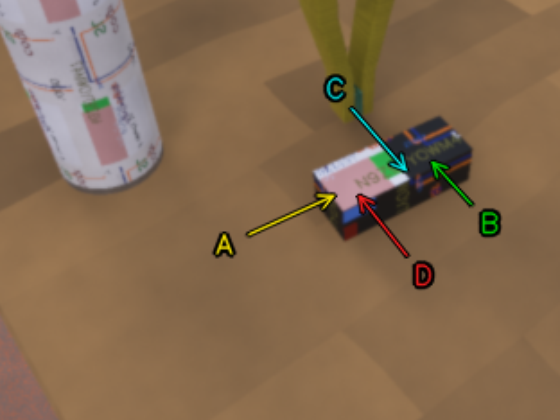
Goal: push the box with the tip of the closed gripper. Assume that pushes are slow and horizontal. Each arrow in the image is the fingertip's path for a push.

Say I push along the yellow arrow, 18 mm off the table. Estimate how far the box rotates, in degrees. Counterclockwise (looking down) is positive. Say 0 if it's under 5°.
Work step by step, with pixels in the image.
The push goes from (248, 234) to (333, 196).
In the image, it goes mostly right.
The center of mass is at (394, 175). Projected to the push's height, it's at (394, 168).
The push's line passes through the center of mass.
Pushing right, through the center of mass, slides it with almost no turn.
Answer: 0
